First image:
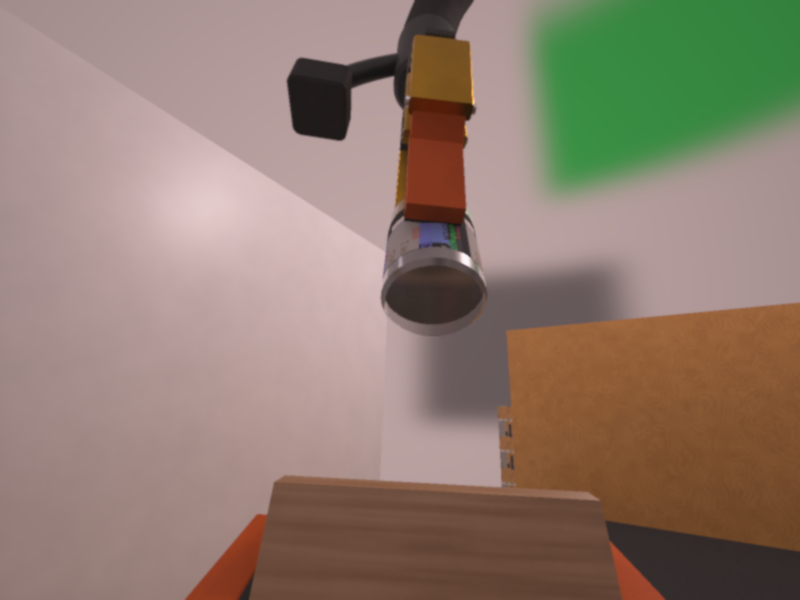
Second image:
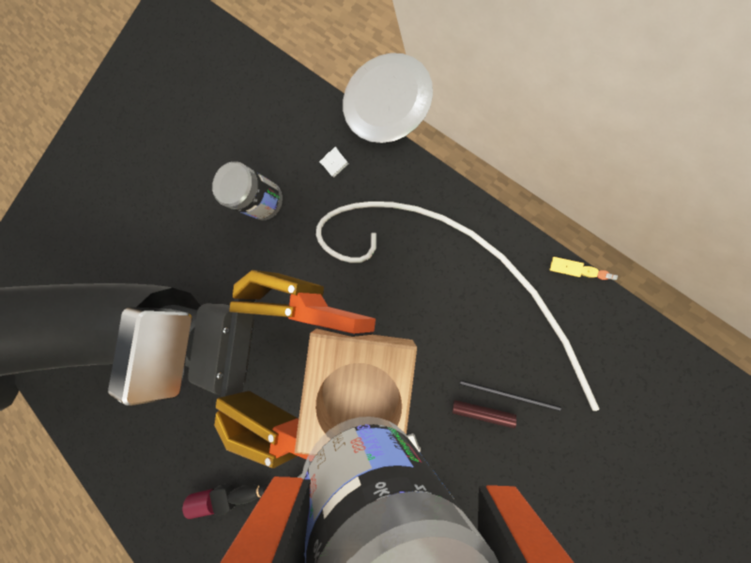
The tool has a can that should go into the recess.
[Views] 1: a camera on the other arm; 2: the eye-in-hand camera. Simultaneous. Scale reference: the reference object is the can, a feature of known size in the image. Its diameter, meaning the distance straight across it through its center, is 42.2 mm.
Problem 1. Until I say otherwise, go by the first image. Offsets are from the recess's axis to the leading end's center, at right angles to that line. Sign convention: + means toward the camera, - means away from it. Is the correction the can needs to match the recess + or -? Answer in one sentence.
The correction is +.

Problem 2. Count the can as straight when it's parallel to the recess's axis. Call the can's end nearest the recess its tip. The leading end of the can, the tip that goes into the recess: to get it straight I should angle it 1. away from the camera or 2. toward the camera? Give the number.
1

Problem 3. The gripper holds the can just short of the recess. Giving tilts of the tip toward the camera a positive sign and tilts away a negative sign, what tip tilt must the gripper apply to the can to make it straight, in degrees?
-14°

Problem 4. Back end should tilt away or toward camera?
toward
